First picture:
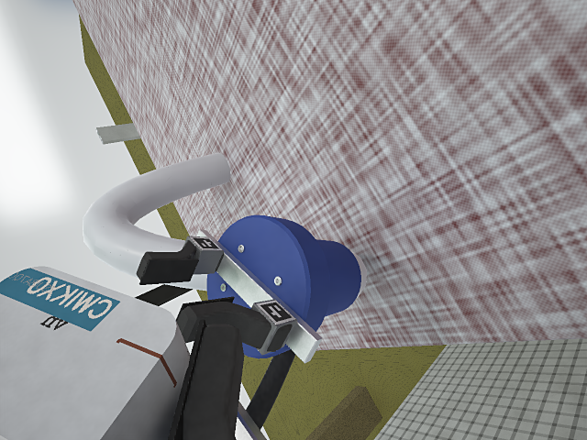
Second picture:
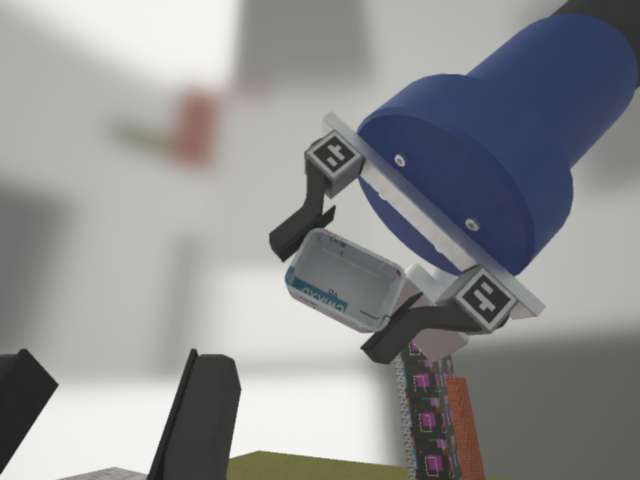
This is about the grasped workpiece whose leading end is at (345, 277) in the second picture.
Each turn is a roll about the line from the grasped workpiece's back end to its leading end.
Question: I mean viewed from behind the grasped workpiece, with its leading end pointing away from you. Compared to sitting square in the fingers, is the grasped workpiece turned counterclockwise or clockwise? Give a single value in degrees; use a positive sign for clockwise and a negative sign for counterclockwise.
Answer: 20.9

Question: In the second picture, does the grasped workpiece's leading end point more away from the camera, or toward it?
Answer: toward

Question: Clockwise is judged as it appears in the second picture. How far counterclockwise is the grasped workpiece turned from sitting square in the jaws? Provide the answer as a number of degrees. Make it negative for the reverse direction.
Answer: 20.9

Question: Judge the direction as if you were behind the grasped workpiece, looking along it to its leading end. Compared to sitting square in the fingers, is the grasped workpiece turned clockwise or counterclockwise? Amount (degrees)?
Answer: 20.9° clockwise
